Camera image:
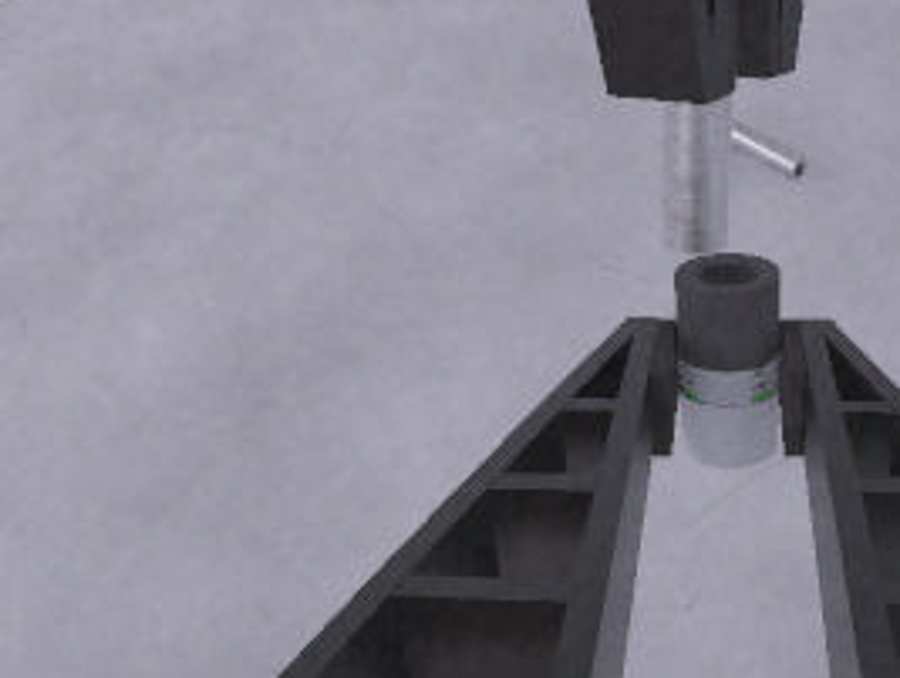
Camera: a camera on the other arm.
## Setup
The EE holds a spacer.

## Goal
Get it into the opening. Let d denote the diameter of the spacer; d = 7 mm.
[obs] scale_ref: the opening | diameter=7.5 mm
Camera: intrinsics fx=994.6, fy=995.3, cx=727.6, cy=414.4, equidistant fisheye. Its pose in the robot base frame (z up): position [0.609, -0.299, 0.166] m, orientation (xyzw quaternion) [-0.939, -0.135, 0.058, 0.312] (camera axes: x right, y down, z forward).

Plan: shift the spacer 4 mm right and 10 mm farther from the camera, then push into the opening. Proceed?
Not yet. Tilt the spacer's tail end 3° left, pivoting on its tip. Then make that move, and slide it straight in.
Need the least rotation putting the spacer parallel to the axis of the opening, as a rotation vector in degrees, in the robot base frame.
[1, -2, 1]
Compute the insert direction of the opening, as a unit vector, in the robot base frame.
[0.10, -0.38, -0.92]
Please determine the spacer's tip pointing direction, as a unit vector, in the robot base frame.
[0.06, -0.39, -0.92]
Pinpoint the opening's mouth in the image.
(727, 271)
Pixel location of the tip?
(694, 242)
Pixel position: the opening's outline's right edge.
(759, 271)
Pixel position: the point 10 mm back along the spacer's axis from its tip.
(696, 151)
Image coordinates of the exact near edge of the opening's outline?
(728, 284)
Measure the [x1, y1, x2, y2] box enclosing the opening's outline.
[696, 260, 759, 283]
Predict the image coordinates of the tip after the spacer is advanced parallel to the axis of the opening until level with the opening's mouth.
(696, 306)
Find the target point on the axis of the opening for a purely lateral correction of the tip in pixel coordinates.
(726, 212)
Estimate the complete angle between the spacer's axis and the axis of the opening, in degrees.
3
